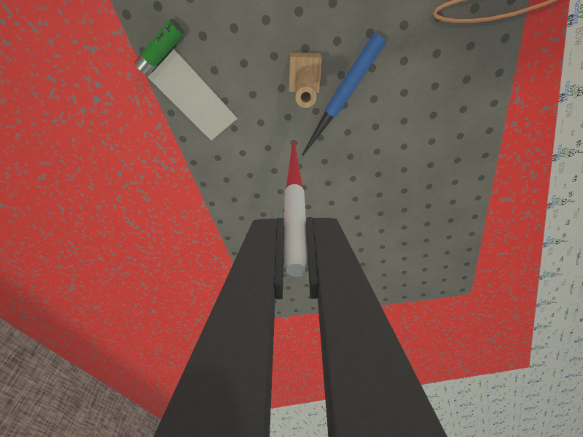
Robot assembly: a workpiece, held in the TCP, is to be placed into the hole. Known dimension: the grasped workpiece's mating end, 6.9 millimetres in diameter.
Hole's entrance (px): [305, 97]
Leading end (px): [293, 142]
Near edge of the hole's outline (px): [305, 91]
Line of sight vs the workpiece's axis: 24.7°
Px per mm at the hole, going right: 1.4
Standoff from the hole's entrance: 8.3 cm
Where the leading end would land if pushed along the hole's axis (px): [294, 92]

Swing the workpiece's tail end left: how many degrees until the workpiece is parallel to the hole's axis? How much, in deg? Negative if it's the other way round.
0.8

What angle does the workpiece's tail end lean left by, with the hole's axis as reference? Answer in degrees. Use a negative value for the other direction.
-0.8

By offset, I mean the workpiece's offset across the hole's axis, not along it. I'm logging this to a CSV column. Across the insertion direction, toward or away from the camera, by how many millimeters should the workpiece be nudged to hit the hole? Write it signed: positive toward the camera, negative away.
-4

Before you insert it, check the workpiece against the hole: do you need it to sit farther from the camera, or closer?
Farther

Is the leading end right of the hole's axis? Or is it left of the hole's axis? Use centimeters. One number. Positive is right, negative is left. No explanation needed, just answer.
-0.8

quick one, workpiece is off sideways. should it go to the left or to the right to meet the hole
to the right
